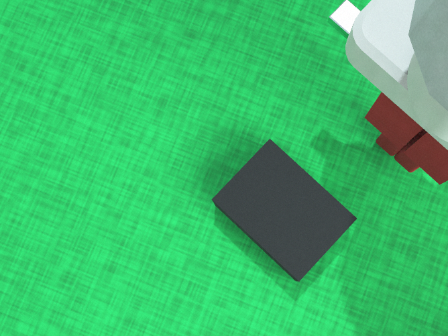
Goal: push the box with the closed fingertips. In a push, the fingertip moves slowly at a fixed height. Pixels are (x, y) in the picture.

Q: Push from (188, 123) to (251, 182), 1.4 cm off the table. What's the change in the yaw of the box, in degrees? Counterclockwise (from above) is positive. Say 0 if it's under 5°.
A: 0
